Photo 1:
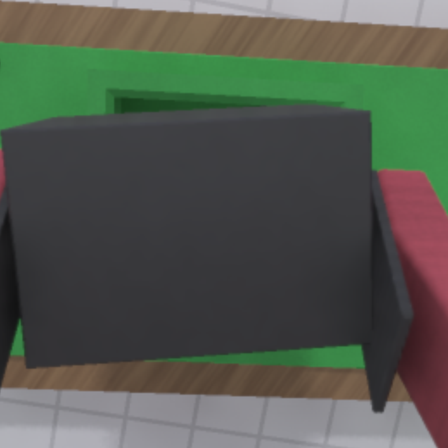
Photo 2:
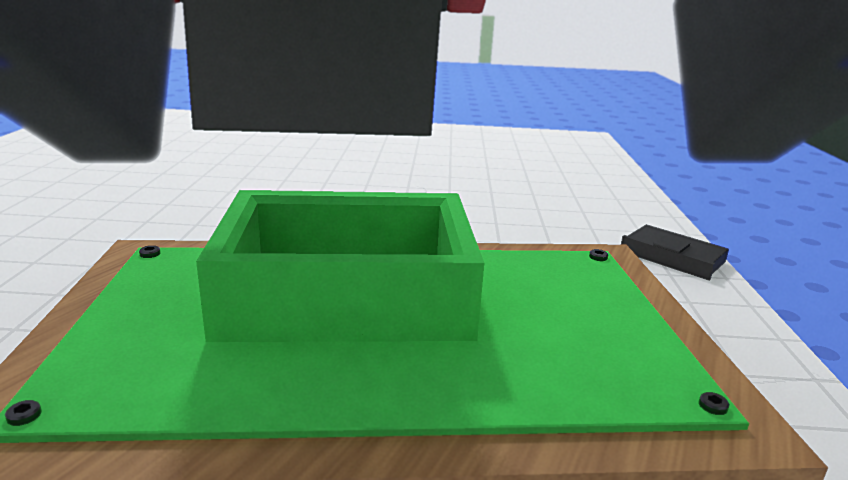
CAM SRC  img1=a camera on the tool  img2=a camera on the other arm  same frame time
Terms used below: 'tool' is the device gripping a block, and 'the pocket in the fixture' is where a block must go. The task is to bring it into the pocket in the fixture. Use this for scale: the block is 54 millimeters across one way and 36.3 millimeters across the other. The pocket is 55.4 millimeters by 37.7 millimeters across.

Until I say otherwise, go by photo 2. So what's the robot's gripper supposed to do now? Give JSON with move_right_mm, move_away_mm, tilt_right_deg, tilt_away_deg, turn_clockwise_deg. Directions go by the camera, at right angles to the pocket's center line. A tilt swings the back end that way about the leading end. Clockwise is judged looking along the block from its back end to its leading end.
{"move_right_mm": 8.0, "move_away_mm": -0.1, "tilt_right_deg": -2, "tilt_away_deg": 0, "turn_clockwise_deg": 6}
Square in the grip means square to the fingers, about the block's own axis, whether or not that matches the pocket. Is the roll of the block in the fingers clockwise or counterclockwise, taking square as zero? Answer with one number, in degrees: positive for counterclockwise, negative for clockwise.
6
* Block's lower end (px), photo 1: (189, 195)
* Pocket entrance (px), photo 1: (222, 178)
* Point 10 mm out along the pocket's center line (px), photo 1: (223, 183)
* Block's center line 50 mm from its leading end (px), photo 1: (195, 239)
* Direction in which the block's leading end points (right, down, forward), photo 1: [-0.08, -0.20, 0.98]
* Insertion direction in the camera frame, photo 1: [-0.05, -0.21, 0.98]
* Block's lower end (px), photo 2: (314, 116)
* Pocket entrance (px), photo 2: (347, 222)
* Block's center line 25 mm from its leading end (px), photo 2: (315, 12)
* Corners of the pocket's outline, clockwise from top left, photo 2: (256, 197), (440, 199), (455, 251), (230, 249)
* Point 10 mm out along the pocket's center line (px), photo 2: (347, 187)
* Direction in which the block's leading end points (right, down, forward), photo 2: [-0.07, 0.92, 0.39]
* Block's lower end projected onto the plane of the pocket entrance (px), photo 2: (317, 222)
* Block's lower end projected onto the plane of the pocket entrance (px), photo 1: (190, 179)
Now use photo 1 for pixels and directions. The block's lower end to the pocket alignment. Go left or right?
Right
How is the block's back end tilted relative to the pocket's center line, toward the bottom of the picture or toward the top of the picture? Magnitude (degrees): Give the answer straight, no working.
0°
